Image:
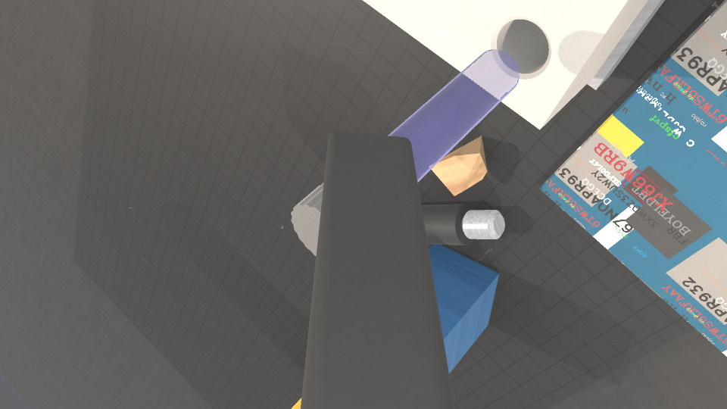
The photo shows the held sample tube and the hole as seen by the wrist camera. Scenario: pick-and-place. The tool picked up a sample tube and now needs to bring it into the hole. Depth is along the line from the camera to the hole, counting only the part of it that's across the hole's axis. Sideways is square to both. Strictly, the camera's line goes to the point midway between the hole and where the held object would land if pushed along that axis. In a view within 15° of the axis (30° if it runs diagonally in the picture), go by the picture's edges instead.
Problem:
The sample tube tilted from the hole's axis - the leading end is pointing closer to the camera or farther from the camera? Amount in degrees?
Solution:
Closer, 6°
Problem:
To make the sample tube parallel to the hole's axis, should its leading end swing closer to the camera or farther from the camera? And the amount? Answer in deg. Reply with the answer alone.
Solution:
Farther, 6°
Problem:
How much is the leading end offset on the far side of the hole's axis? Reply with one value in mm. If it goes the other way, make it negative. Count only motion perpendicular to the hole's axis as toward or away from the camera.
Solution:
-1.7
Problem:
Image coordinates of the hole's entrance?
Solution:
(520, 48)
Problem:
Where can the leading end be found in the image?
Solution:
(500, 69)
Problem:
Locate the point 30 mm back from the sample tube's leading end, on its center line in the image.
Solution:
(425, 137)
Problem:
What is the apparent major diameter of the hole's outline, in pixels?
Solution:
57 px
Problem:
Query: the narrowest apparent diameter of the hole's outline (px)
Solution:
50 px
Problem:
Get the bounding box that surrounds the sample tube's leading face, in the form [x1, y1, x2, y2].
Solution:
[481, 49, 519, 88]
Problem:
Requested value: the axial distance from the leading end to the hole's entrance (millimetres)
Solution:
14.1 mm
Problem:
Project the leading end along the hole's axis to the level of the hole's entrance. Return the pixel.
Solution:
(527, 47)
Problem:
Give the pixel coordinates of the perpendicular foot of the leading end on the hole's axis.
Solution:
(492, 69)
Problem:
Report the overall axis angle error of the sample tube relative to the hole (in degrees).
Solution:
6°
